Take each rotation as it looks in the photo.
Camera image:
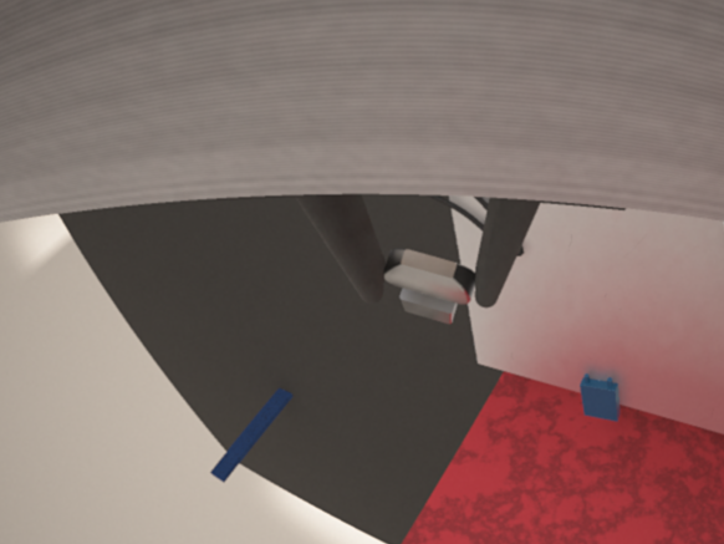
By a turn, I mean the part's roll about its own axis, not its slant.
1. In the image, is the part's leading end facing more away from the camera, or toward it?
Away
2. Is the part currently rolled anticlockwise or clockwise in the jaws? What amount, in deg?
Clockwise, 14°
